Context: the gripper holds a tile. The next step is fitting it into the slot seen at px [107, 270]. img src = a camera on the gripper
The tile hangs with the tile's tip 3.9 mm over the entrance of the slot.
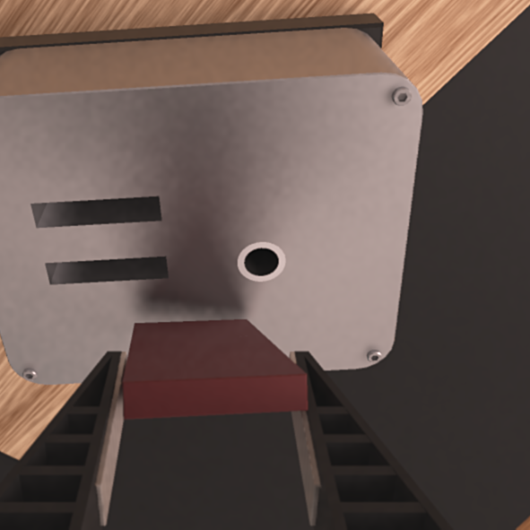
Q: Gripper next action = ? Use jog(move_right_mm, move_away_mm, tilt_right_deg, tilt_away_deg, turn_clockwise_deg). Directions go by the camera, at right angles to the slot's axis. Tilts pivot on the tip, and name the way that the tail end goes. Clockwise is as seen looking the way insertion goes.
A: jog(-23.9, -14.8, 0, 33, -4)

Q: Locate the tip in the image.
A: (191, 332)

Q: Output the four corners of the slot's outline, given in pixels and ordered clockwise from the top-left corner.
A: (44, 263), (166, 256), (168, 278), (50, 284)

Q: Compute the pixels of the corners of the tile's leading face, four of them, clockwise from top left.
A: (134, 322), (246, 318), (247, 341), (134, 345)

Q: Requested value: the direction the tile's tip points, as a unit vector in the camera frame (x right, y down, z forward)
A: [-0.09, 0.04, 1.00]

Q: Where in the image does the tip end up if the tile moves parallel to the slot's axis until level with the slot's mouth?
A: (191, 322)

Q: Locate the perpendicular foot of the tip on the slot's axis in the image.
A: (105, 279)
